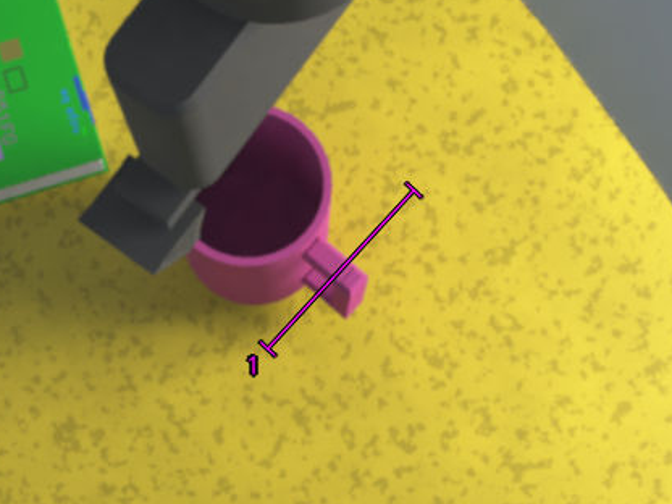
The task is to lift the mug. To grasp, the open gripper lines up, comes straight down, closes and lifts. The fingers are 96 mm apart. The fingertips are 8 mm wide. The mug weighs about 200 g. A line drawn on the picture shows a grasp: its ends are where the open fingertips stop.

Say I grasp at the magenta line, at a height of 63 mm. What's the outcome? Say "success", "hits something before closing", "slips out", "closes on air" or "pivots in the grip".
success
